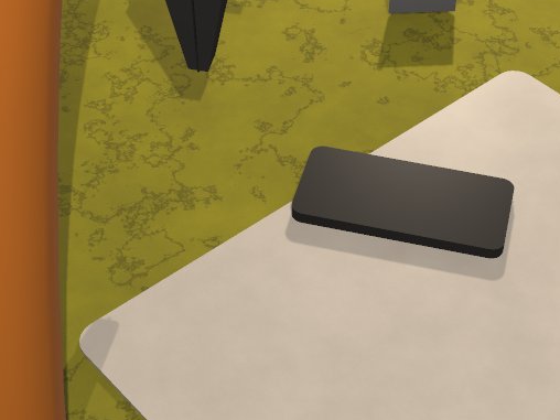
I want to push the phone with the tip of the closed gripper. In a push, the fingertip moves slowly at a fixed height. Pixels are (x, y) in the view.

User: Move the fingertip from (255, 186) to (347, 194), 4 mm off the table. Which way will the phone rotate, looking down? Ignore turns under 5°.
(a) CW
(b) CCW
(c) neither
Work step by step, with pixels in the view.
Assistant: In the view, it goes mostly right.
The center of mass is at (403, 200).
The push's line passes through the center of mass.
Pushing right, through the center of mass, slides it with almost no turn.
Answer: c
